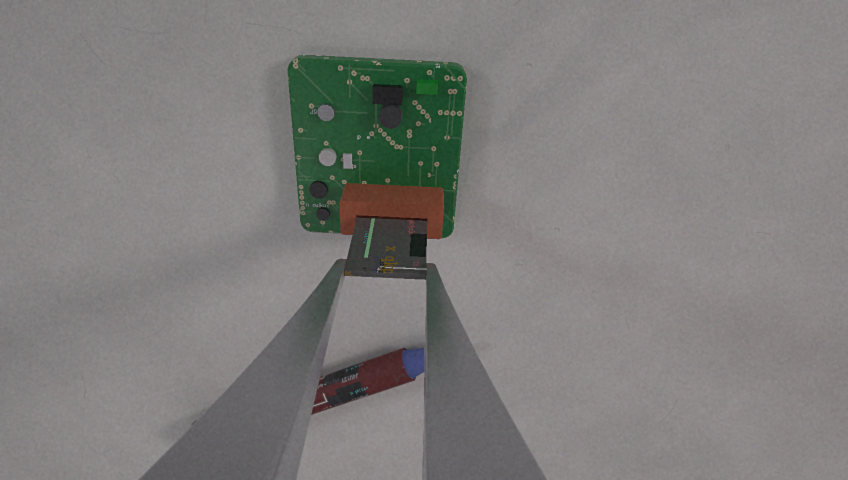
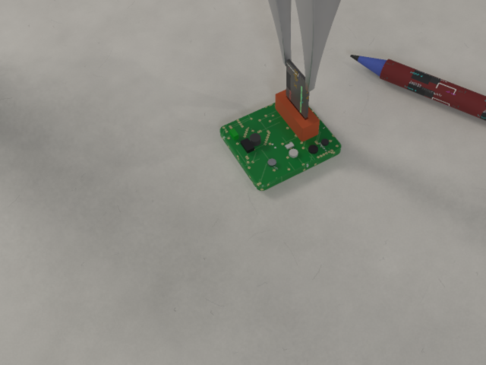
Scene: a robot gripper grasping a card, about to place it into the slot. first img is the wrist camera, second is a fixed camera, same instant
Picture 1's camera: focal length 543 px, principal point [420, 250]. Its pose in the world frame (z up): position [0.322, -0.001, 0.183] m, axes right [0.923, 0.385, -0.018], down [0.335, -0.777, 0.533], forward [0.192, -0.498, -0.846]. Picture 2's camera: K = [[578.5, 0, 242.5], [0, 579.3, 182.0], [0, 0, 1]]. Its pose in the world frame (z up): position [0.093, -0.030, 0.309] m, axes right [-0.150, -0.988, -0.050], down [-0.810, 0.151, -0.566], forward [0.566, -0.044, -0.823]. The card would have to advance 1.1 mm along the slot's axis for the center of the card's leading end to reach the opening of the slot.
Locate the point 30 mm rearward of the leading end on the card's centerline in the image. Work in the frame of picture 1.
[385, 271]
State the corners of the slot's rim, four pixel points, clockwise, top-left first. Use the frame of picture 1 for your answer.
[355, 215], [427, 218], [427, 225], [355, 222]
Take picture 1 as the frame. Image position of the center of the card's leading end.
[391, 221]
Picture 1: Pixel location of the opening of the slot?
[391, 220]
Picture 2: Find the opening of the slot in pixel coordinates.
[297, 107]
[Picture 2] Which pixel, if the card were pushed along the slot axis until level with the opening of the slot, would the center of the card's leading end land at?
[296, 107]
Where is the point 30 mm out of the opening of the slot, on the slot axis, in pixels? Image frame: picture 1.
[385, 269]
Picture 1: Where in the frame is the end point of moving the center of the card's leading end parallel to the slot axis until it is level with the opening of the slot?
[392, 220]
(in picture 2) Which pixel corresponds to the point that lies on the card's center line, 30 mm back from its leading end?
[298, 73]
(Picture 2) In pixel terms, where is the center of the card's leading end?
[296, 105]
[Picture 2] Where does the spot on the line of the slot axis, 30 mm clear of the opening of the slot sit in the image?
[298, 74]
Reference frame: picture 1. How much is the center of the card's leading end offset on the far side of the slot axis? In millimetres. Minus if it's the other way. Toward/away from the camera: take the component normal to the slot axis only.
-0.1
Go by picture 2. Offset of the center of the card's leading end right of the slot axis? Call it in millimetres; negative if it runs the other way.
-0.2
